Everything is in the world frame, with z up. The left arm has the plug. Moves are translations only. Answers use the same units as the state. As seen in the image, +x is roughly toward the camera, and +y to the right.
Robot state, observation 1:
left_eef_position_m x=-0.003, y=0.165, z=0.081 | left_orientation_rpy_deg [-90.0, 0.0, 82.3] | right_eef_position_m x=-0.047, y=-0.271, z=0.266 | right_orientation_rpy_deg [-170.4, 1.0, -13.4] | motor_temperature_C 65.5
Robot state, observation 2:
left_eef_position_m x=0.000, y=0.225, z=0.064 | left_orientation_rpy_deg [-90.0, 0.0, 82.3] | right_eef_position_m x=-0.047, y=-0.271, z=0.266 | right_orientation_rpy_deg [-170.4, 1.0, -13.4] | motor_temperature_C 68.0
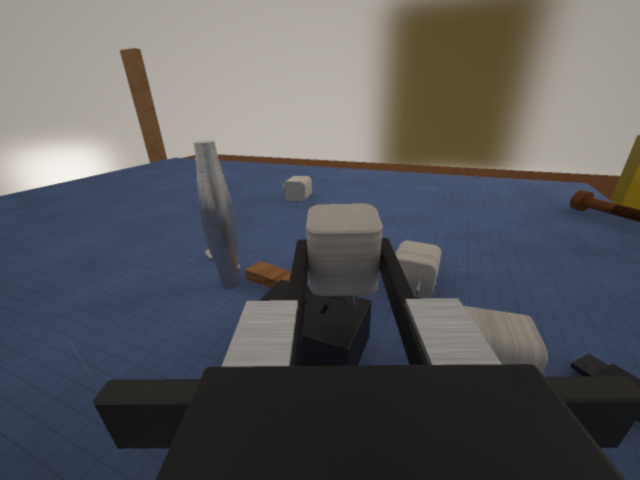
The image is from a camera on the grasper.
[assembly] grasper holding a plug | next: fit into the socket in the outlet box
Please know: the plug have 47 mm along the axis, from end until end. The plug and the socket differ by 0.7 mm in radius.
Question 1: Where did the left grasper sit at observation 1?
x=-0.003, y=0.165, z=0.081

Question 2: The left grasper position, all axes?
x=0.000, y=0.225, z=0.064

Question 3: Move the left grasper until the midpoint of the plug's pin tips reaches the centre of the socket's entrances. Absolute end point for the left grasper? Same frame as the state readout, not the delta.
x=-0.010, y=0.212, z=0.056

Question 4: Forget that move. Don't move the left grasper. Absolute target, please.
x=0.000, y=0.225, z=0.064
